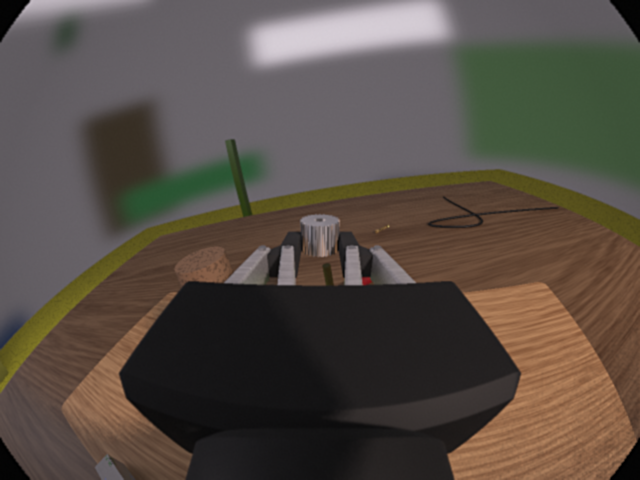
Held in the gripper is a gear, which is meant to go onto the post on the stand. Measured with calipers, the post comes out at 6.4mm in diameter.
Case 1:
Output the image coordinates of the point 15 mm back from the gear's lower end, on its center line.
(320, 229)
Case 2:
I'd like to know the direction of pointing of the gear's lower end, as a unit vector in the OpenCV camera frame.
[0.00, 0.92, 0.39]
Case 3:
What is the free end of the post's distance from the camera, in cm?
17.6 cm
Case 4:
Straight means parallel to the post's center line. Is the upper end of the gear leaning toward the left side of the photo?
No
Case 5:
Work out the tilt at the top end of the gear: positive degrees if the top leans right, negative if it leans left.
+10°
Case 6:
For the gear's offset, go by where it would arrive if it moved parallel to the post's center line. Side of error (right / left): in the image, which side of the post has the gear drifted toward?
Left
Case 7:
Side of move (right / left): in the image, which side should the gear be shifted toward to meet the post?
Right
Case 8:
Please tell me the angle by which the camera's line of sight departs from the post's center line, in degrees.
61 deg
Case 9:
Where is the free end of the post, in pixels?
(326, 265)
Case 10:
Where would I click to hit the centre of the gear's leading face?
(320, 248)
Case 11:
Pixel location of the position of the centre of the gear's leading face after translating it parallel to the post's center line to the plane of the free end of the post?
(323, 266)
